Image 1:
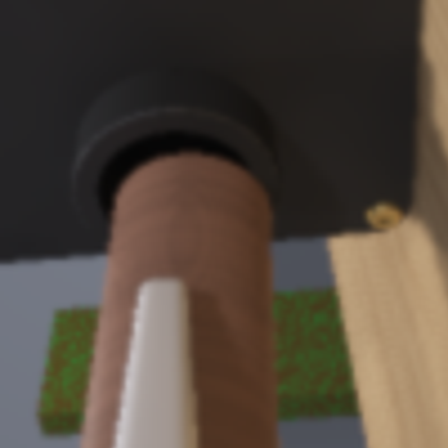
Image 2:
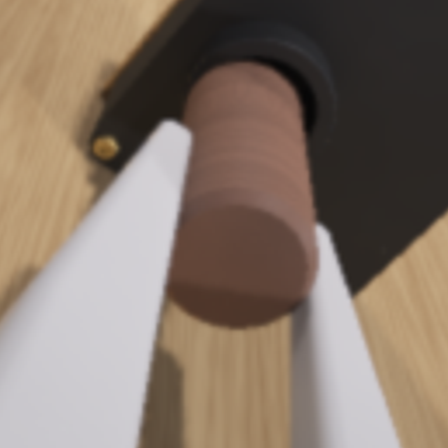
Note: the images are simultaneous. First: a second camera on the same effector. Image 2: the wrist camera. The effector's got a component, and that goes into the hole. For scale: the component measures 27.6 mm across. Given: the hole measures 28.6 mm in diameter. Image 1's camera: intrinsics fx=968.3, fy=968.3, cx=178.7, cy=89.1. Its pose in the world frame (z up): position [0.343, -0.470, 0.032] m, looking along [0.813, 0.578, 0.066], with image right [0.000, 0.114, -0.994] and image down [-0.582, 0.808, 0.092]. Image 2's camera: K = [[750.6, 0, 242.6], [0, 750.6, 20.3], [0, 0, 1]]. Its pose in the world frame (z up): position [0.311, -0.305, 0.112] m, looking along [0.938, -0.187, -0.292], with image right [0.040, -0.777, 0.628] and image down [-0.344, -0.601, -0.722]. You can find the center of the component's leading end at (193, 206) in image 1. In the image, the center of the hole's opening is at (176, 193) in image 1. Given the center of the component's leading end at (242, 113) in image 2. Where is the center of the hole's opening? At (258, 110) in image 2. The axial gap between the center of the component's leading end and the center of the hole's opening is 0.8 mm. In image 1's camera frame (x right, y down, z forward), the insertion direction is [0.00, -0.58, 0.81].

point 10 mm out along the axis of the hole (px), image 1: (176, 232)
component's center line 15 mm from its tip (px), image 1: (189, 268)
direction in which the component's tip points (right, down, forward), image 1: [0.05, -0.59, 0.80]
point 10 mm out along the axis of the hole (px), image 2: (257, 130)
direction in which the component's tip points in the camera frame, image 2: [0.02, -0.30, 0.95]
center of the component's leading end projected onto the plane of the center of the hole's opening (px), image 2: (242, 111)
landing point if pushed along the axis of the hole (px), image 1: (193, 203)
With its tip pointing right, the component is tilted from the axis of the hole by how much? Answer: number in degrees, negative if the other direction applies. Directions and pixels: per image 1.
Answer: 3
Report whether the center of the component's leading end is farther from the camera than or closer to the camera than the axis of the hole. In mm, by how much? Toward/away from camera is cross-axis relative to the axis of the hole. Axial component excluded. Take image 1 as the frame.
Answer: 2.4 mm farther
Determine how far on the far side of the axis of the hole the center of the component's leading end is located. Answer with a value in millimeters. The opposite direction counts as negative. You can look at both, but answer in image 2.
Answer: 0.6
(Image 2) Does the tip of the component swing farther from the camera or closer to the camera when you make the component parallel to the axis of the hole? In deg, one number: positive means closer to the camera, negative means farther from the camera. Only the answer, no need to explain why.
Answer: 3
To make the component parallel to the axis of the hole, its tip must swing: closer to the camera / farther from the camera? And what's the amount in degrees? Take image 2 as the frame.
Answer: 3° closer
